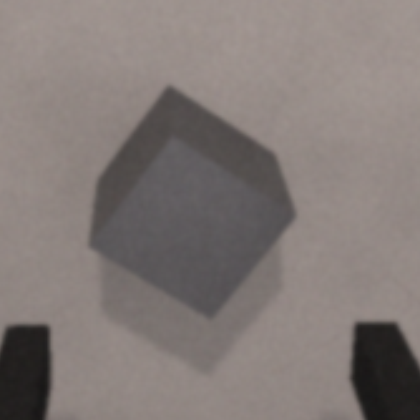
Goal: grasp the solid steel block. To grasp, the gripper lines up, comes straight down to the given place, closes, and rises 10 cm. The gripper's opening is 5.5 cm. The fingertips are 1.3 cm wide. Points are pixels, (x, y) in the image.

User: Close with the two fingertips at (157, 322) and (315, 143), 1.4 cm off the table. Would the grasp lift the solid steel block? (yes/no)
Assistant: yes
